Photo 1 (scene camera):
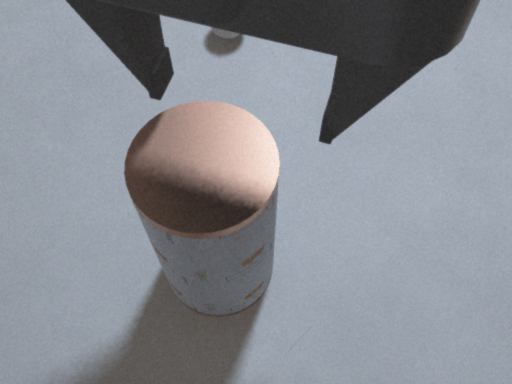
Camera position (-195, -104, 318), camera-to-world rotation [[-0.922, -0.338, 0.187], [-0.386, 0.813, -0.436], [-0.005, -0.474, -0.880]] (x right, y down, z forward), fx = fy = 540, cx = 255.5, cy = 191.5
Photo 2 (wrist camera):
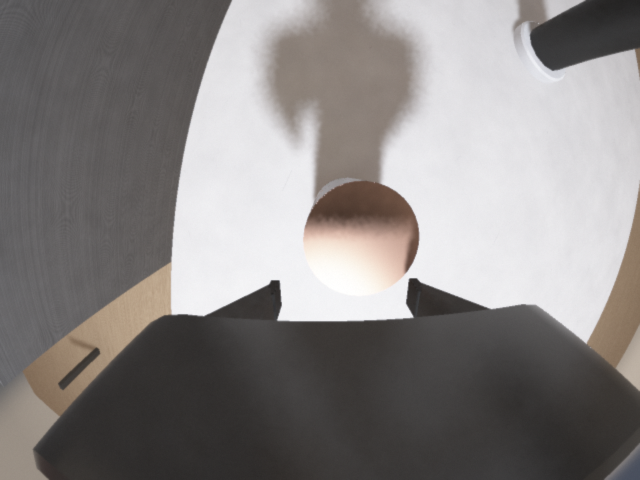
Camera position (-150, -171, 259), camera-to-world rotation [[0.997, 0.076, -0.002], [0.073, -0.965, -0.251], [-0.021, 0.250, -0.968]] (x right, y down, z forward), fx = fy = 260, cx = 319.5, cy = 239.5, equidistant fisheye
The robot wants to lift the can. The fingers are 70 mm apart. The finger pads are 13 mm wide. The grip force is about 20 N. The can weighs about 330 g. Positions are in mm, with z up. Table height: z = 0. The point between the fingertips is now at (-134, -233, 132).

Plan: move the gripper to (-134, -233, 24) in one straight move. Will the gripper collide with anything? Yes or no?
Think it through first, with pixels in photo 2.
Path of the gripper's tip: (345, 293) to (337, 242)
Height above the table: 132 mm to 24 mm
After 10 mm, a finger hits the can at (404, 271).
Answer: Yes

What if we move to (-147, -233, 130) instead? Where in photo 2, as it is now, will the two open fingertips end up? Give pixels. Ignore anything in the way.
(260, 289) and (385, 289)

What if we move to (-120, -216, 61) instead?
(314, 235) and (401, 234)

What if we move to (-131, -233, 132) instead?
(287, 293) and (412, 291)

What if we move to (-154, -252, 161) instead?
(232, 347) and (375, 350)
